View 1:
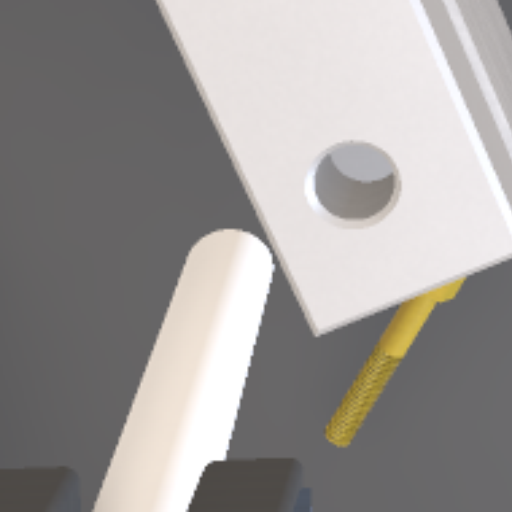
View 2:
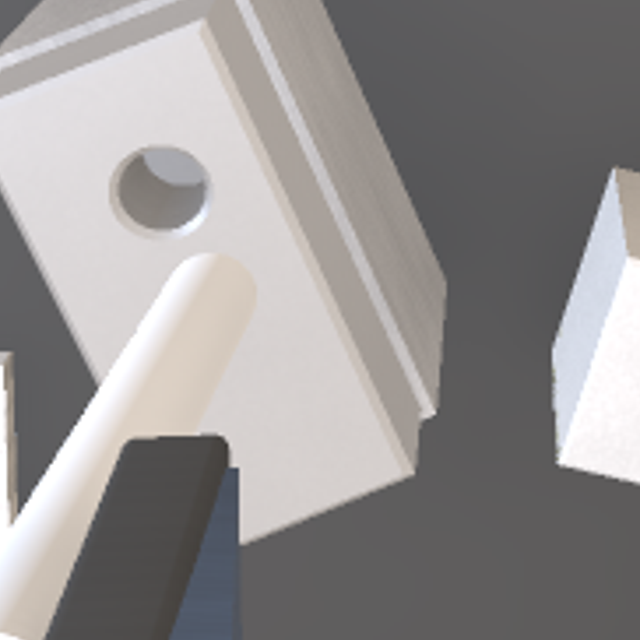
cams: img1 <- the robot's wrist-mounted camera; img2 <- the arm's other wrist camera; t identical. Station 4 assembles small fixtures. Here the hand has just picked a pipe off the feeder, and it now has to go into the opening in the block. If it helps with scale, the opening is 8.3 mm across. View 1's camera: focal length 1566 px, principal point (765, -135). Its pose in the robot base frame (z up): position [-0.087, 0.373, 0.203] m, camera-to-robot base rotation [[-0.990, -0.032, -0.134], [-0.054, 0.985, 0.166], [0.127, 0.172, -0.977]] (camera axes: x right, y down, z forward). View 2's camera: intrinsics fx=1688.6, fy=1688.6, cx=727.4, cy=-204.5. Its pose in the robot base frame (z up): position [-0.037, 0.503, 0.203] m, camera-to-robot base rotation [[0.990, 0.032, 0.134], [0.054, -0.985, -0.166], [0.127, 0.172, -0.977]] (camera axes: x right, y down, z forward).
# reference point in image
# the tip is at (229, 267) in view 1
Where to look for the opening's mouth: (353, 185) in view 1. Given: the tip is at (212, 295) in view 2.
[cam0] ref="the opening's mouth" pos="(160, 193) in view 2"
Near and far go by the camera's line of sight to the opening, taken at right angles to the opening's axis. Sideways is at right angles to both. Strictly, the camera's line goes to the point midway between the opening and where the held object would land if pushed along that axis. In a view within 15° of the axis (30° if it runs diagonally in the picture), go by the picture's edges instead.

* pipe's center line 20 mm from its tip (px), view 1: (191, 389)
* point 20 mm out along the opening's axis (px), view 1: (324, 266)
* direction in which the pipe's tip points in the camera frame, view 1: [-0.18, -0.23, 0.96]
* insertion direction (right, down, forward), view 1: [-0.13, -0.17, 0.98]
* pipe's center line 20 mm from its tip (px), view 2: (149, 407)
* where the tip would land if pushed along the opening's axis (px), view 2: (249, 196)
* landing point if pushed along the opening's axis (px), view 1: (271, 182)
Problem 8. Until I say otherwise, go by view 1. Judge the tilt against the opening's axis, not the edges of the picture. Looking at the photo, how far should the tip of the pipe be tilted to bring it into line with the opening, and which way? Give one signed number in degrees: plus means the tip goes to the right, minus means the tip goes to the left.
4°
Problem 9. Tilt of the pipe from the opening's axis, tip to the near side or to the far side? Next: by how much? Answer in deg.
2 degrees to the near side
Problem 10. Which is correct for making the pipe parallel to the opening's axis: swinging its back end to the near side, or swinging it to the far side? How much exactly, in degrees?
2 degrees to the near side
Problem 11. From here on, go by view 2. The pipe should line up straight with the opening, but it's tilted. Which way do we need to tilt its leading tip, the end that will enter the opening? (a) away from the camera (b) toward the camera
b
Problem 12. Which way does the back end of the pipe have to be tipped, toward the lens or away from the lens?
Away from the lens
